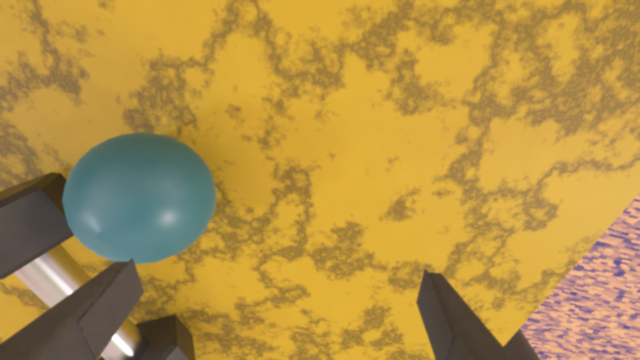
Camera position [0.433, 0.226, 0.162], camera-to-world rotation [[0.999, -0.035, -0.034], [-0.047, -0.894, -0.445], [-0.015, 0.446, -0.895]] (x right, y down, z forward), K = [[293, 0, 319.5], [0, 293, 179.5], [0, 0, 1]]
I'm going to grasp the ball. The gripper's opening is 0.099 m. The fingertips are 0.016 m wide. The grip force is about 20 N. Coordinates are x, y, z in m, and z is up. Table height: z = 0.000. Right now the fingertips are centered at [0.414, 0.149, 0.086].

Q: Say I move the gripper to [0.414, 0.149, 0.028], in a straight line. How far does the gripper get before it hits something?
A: About 0.028 m

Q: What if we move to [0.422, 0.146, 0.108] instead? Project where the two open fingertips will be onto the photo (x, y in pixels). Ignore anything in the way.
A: [126, 340] and [468, 353]

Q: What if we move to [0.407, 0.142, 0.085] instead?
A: [128, 288] and [398, 298]
